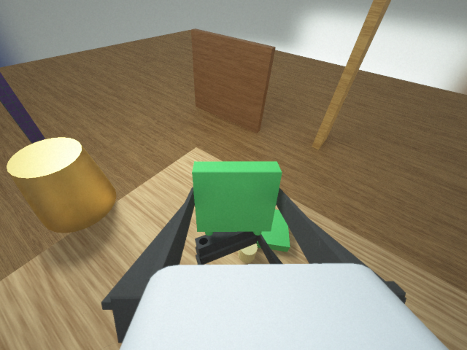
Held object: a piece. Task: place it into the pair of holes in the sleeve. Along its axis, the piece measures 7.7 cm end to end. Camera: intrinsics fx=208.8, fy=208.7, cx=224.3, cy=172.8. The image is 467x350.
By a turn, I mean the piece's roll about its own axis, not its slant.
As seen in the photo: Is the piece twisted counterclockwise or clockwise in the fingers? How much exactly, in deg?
0 degrees
